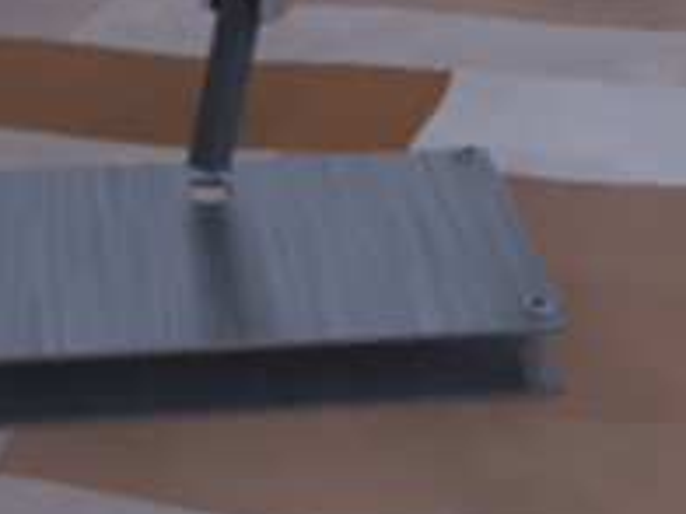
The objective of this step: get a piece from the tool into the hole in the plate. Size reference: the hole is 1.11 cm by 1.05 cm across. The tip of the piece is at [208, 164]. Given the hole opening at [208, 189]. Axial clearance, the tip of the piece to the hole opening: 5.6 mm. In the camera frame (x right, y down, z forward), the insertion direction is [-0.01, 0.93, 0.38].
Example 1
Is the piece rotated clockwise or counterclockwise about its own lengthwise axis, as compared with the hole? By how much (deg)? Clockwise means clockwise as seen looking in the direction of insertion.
Can't tell exactly from this view: probably between 25° clockwise and 13° counterclockwise. A closer look or another angle would help.
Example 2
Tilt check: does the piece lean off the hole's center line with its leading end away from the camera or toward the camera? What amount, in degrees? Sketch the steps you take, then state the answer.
If it were straight, the piece would be seen about 63° from end-on
It's seen about 63° from end-on
Its tail end leans 63 - 63 = 0°
So: 0°
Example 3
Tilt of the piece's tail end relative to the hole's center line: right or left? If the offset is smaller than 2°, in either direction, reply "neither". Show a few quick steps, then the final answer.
Leading end at [208, 164]
30 mm back along its center line: [232, 45]
If it were straight, that would be at [207, 43]
The difference has a component of 24.3 px right
At about 4.53 px/mm, that's 24.3 / 4.53 = 5.4 mm
Its tail end leans asin(5.4 / 30) = 10° that way, so its leading end points left
So: Right
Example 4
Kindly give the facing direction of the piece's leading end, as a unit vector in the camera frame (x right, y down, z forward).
[-0.19, 0.91, 0.36]
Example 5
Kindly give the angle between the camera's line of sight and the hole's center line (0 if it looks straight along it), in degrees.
62°
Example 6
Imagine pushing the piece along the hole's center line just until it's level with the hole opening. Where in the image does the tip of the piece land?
[208, 186]
